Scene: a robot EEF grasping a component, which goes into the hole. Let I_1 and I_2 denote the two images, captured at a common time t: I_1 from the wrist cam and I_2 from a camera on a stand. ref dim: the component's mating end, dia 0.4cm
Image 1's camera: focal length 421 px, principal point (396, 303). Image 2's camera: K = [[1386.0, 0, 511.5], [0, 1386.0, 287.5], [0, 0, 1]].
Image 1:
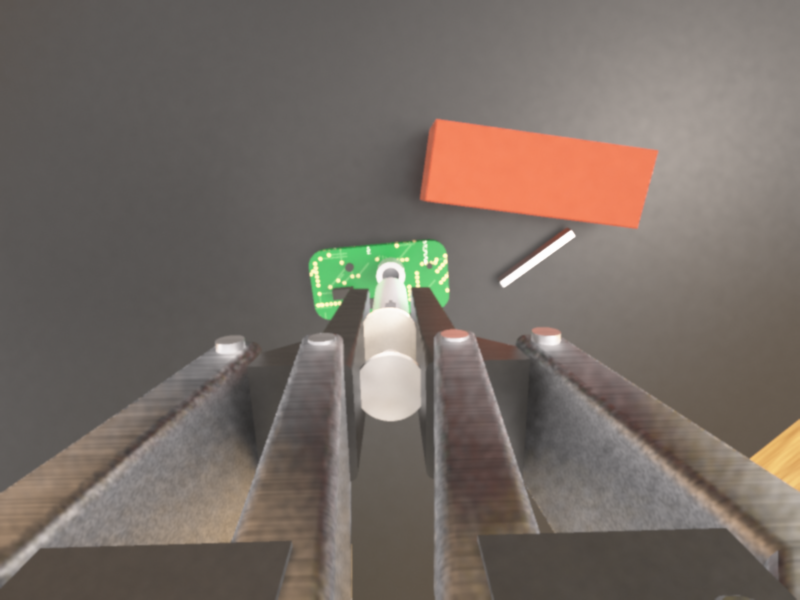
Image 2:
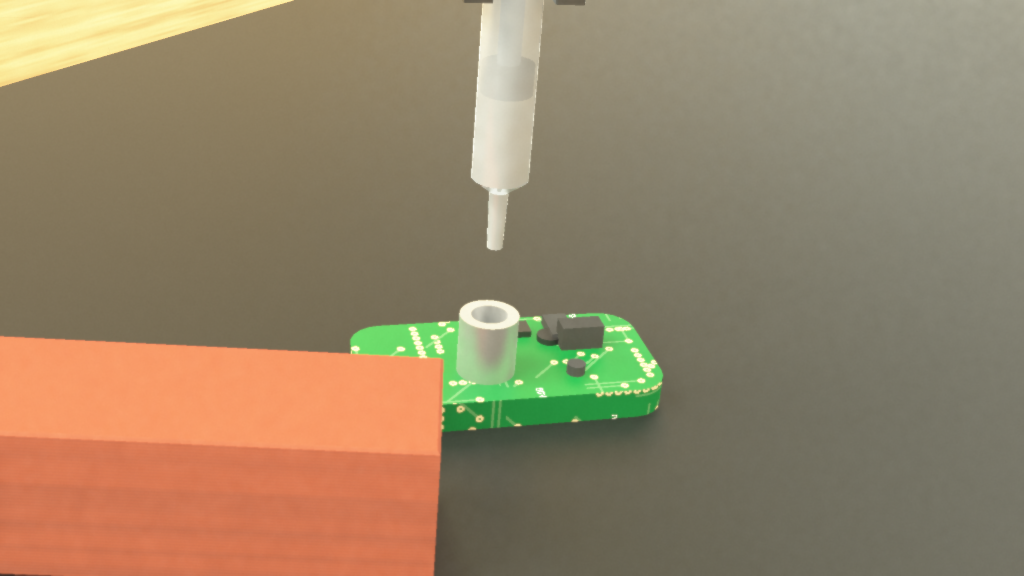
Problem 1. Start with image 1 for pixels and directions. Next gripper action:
It's lined up and straight, so push it straight in.
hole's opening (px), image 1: (390, 276)
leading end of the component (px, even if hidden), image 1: (390, 283)
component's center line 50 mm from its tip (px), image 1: (390, 319)
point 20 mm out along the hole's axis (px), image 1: (390, 285)
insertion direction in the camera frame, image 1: [-0.01, -0.26, 0.97]
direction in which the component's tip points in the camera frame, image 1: [-0.01, -0.26, 0.97]
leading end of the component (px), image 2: (494, 246)
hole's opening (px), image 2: (489, 314)
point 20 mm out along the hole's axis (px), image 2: (496, 229)
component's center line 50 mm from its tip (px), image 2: (512, 12)
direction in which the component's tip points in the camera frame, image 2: [-0.07, 0.88, 0.46]
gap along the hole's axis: 16.1 mm
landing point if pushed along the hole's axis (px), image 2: (489, 314)
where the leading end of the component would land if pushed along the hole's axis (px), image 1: (390, 276)
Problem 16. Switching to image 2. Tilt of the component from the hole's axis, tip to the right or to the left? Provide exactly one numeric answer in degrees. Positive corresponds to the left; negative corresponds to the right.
0
